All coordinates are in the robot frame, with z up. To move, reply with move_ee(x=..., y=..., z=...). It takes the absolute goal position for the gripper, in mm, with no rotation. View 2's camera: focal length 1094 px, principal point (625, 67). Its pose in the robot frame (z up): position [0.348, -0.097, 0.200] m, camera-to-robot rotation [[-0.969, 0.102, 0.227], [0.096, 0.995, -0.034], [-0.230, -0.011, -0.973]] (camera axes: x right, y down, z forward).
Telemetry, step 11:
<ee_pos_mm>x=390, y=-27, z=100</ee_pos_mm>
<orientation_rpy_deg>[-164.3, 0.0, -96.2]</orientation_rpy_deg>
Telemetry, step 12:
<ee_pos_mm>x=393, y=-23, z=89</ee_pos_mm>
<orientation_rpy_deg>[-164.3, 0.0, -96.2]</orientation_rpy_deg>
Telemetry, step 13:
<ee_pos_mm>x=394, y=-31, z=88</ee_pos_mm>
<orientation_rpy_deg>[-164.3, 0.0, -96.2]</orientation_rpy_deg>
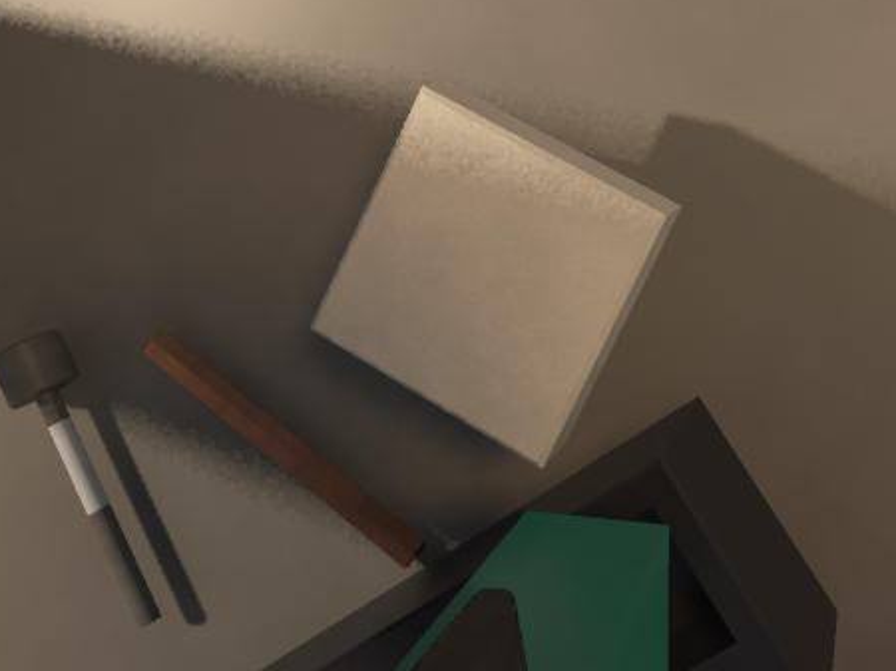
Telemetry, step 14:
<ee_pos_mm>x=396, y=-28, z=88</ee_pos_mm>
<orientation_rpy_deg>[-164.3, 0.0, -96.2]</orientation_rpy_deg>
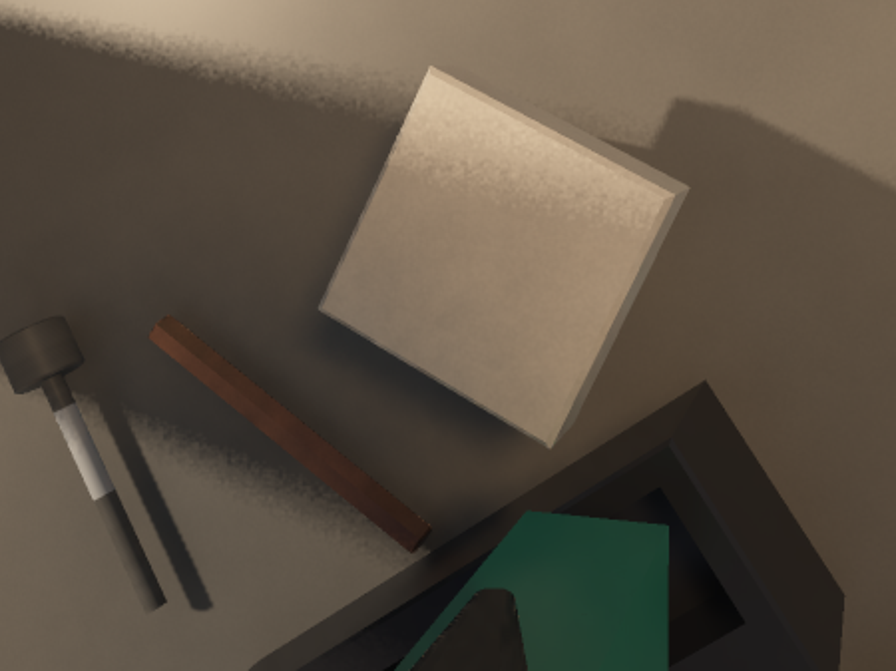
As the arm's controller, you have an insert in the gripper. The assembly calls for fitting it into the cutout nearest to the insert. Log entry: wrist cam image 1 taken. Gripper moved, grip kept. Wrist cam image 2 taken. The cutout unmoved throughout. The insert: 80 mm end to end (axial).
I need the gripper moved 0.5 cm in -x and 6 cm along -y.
move_ee(x=391, y=-88, z=88)
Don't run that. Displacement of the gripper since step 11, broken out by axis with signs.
x=6, y=-1, z=-12
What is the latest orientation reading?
[-164.3, 0.0, -96.2]
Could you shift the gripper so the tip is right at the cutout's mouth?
move_ee(x=393, y=-23, z=76)
